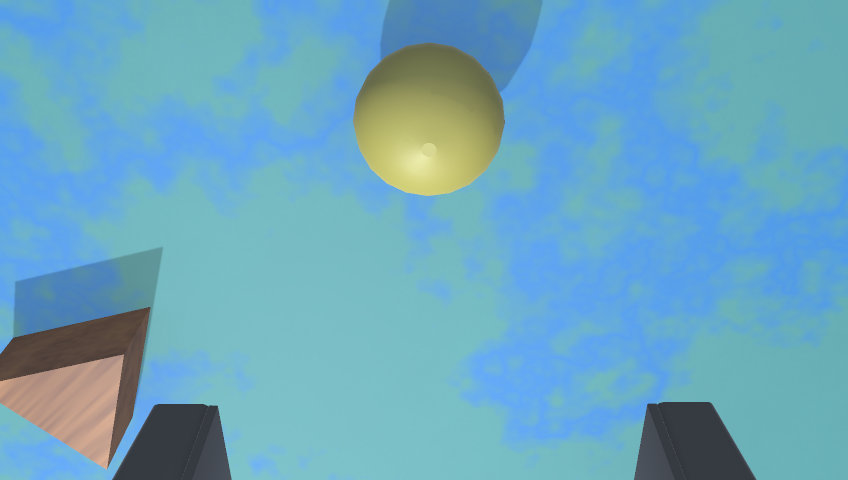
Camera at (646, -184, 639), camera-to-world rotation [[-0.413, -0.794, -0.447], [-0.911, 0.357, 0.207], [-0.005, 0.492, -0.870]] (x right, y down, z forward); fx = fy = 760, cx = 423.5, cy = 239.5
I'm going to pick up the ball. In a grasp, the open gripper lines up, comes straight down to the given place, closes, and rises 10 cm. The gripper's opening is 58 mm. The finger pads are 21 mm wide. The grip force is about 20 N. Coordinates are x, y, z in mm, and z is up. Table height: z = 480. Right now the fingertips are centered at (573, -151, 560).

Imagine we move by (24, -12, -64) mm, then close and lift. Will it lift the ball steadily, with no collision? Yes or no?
Yes
